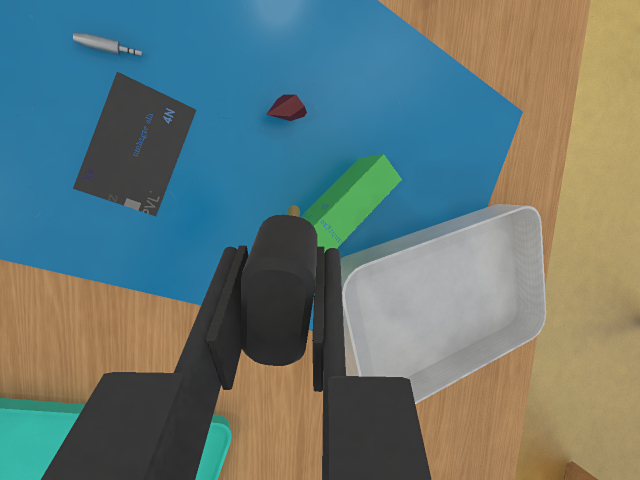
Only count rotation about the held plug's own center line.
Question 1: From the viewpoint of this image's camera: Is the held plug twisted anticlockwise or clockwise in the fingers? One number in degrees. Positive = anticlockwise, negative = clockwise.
-7
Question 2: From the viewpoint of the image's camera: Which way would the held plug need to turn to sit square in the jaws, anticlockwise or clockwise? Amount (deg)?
7° anticlockwise
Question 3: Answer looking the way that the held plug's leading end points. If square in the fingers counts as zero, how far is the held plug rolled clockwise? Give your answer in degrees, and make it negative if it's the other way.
+7
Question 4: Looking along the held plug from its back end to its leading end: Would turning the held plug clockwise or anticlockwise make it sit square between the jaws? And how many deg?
7° anticlockwise
